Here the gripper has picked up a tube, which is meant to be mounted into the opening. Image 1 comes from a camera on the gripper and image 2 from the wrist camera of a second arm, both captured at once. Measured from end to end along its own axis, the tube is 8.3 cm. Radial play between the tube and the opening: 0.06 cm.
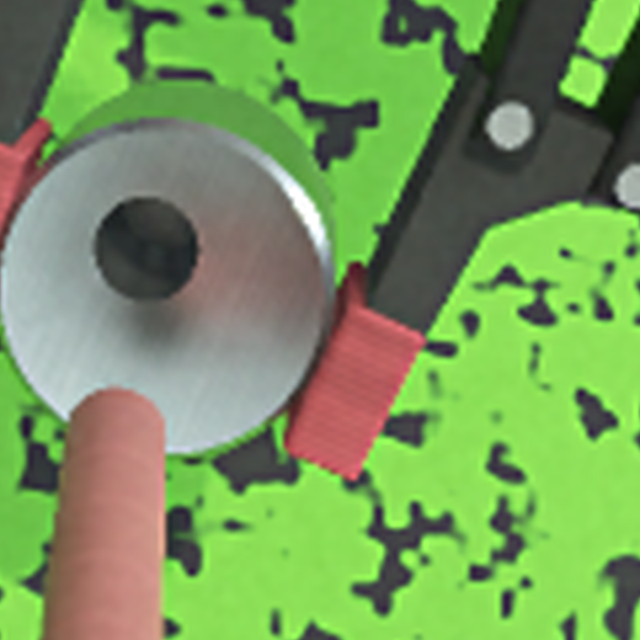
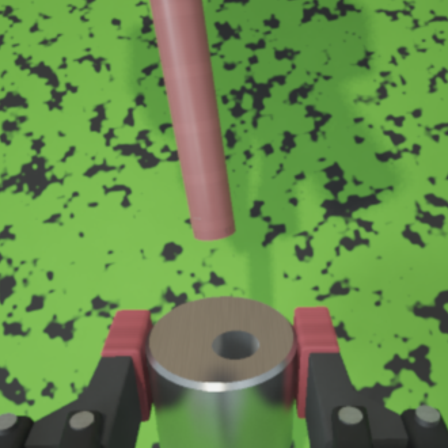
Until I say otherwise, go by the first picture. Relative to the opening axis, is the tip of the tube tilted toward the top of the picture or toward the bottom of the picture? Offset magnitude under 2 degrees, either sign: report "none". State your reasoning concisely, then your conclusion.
Tip at [115, 434]
30 mm back along its center line: [105, 573]
If it were straight, that would be at [80, 531]
The difference has a component of 43.0 px toward the bottom of the picture
At about 10.68 px/mm, that's 43.0 / 10.68 = 4.0 mm
Its rear end leans asin(4.0 / 30) = 8° that way, so its tip points toward the top of the picture
Answer: up
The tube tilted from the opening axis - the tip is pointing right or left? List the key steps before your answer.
Tip at [115, 434]
30 mm back along its center line: [105, 573]
If it were straight, that would be at [80, 531]
The difference has a component of 22.9 px right
At about 11.27 px/mm, that's 22.9 / 11.27 = 2.0 mm
Its rear end leans asin(2.0 / 30) = 4° that way, so its tip points left
Answer: left
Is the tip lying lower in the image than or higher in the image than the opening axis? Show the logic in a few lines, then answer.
Tip at [115, 434], opening at [146, 249]
Gap along the axis ≈ 23.8 mm
Pushed straight in, it lands at [137, 374]
Its miss has a component of 124.7 px toward the bottom of the picture
Scale that way ≈ 8.93 px/mm
Offset = 124.7 / 8.93 = 14.0 mm
Answer: lower
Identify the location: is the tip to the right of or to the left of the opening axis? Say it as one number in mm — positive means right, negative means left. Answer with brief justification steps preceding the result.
Tip at [115, 434], opening at [146, 249]
Gap along the axis ≈ 23.8 mm
Pushed straight in, it lands at [137, 374]
Its miss has a component of 10.6 px left
Scale that way ≈ 8.97 px/mm
Offset = 10.6 / 8.97 = 1.2 mm
Answer: -1.2
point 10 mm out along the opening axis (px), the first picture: [137, 268]
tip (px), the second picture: [214, 232]
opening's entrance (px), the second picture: [235, 344]
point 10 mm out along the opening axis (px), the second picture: [234, 310]
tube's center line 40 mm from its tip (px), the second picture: [184, 50]
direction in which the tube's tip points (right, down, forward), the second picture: [0.13, 0.88, 0.46]
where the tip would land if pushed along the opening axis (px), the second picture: [218, 314]
